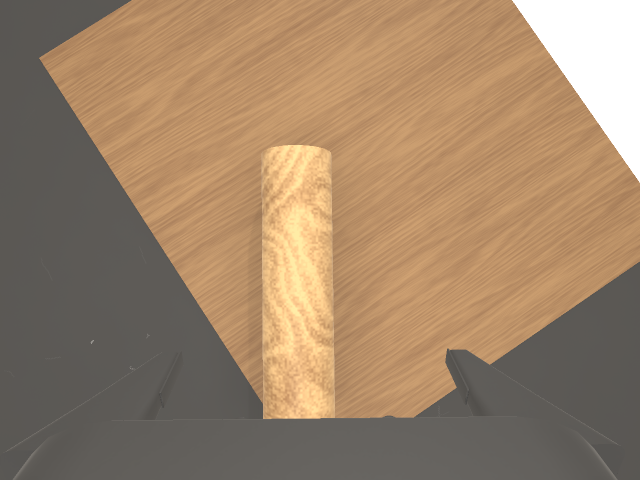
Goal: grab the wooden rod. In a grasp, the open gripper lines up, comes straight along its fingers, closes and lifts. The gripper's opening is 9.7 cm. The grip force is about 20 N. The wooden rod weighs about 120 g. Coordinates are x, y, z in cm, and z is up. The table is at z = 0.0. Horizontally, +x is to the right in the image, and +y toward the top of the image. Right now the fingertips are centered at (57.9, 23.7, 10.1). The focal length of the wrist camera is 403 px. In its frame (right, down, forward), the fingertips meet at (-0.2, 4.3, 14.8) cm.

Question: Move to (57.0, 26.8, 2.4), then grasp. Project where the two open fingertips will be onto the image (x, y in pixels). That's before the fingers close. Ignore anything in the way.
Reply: (211, 268) and (384, 267)

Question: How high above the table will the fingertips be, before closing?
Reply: 2.4 cm

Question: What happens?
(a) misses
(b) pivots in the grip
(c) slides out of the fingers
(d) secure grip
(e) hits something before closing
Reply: d
